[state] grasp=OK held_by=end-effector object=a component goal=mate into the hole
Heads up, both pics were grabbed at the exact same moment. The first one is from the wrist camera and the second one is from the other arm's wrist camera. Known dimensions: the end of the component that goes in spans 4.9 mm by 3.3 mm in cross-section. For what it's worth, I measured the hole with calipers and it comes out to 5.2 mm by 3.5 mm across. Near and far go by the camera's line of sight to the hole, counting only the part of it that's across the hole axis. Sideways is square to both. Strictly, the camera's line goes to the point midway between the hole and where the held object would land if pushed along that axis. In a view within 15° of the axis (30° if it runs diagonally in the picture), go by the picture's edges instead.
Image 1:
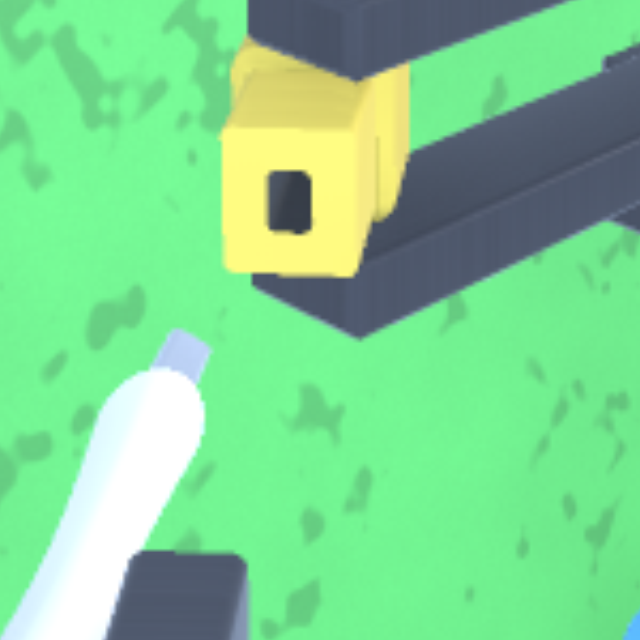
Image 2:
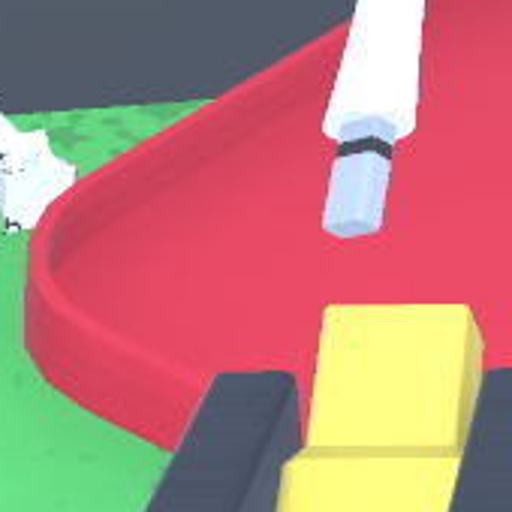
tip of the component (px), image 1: (179, 362)
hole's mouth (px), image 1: (289, 202)
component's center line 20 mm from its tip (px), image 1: (114, 506)
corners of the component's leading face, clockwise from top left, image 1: (174, 324), (214, 345), (183, 400), (143, 378)
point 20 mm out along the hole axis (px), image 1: (242, 329)
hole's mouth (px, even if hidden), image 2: (406, 326)
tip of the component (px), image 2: (350, 228)
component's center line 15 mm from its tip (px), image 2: (376, 81)
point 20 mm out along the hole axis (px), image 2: (430, 110)
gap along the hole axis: 11 mm
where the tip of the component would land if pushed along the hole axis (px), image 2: (333, 351)
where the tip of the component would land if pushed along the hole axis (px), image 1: (208, 289)
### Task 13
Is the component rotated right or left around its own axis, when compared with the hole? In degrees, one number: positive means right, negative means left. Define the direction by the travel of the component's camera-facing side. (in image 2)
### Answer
-29
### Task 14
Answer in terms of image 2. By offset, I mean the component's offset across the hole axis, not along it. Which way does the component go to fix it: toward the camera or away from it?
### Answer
Toward the camera, 8 mm.
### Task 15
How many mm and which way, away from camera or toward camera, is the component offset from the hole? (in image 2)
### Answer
8 mm away from the camera.
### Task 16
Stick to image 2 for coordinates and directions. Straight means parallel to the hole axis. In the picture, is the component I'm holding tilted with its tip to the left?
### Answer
Yes
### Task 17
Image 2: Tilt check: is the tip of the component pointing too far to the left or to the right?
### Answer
left
